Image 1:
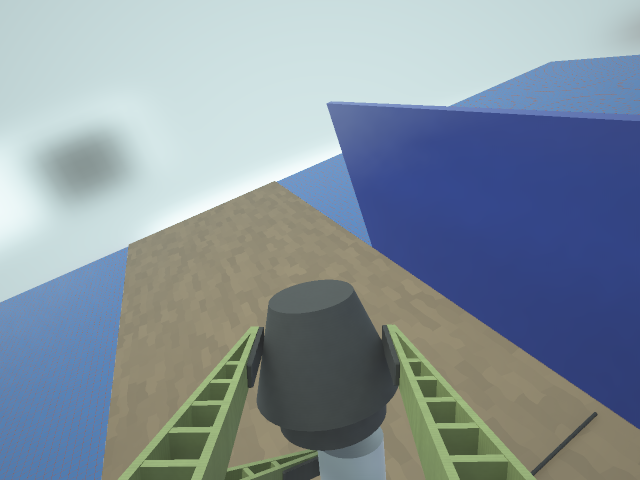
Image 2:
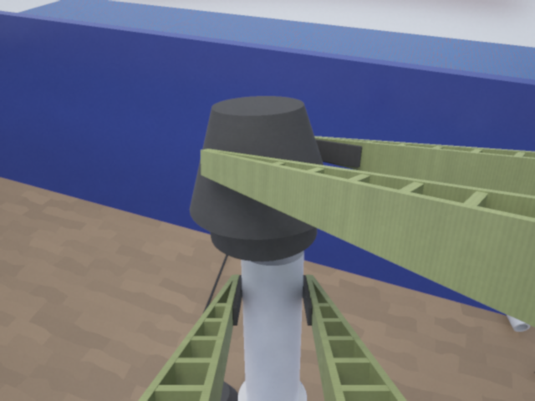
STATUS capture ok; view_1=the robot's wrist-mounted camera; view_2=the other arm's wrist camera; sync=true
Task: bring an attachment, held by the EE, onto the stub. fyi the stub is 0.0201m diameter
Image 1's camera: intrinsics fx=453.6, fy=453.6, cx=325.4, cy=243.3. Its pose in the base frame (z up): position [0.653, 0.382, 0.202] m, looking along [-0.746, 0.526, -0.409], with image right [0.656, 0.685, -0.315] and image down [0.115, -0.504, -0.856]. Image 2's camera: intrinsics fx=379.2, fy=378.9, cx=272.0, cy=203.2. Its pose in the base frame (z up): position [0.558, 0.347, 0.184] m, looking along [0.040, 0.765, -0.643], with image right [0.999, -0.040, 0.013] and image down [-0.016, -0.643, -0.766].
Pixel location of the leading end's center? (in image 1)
(333, 413)
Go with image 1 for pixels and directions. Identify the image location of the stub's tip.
(349, 435)
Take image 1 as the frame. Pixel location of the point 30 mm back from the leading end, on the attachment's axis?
(315, 321)
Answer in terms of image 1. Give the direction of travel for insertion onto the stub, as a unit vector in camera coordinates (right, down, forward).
[0.09, 0.97, 0.22]
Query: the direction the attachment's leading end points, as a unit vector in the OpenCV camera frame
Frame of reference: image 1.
[0.17, 0.95, 0.25]
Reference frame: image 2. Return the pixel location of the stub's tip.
(272, 249)
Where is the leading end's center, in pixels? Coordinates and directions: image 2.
(263, 231)
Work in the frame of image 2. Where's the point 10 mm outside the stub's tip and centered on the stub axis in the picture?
(272, 220)
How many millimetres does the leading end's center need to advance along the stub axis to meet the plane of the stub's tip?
8 mm
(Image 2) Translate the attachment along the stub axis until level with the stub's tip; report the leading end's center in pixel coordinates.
(264, 254)
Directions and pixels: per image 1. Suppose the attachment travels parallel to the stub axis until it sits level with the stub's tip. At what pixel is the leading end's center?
(335, 437)
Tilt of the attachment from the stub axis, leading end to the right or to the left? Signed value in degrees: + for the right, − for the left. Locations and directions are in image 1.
+4.6
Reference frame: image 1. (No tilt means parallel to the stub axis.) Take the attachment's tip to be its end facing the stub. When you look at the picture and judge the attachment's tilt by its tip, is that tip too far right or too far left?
The tip is too far right.
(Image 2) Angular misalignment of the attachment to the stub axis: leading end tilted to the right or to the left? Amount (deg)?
Right, 1.8 deg
